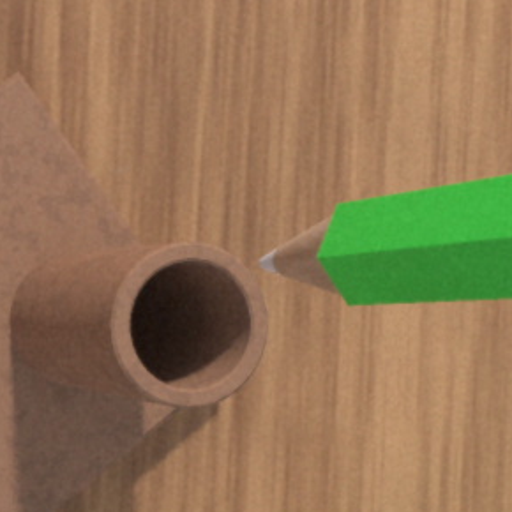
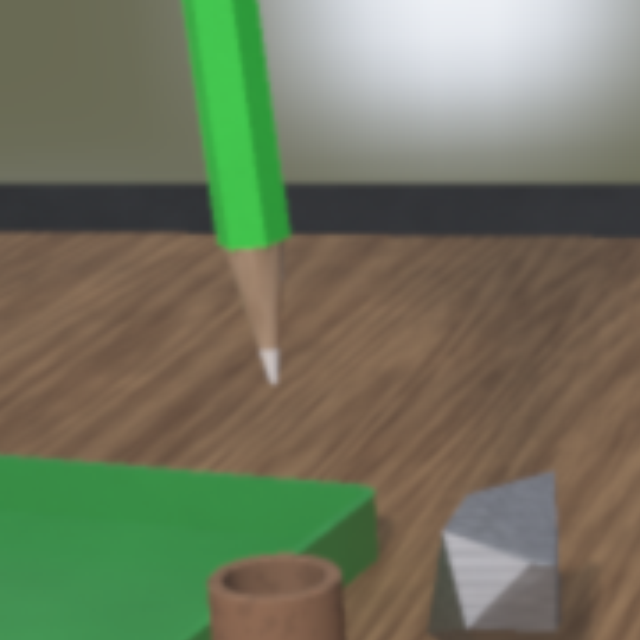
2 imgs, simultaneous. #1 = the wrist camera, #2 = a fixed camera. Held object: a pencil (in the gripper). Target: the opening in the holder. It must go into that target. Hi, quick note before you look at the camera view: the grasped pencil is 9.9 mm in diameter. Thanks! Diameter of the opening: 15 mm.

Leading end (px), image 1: [262, 263]
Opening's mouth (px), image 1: [192, 325]
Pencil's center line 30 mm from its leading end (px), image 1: [436, 244]
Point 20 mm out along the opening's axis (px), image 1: [259, 328]
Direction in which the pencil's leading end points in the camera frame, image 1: [-0.47, 0.05, 0.88]
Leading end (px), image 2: [274, 382]
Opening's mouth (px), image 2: [274, 575]
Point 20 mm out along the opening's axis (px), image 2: [264, 442]
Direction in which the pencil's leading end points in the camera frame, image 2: [0.13, 0.91, 0.40]
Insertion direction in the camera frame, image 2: [0.07, 0.92, 0.40]
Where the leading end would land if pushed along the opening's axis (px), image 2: [288, 592]
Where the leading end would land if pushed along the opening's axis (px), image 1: [159, 268]
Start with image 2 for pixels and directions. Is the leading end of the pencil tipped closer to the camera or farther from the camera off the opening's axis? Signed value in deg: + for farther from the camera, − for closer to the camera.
0
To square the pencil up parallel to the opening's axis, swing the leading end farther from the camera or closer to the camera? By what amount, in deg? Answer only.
0°
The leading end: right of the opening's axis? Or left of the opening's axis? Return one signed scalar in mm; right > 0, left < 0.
1.9
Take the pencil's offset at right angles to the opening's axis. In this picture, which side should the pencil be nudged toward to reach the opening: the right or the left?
It should be nudged toward the left.
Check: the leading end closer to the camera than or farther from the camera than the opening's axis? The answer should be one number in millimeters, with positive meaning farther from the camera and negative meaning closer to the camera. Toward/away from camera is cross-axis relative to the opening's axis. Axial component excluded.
-7.5
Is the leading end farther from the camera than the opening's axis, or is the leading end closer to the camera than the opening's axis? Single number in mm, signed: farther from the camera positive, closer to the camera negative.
-7.5
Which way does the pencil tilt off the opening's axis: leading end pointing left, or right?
Right
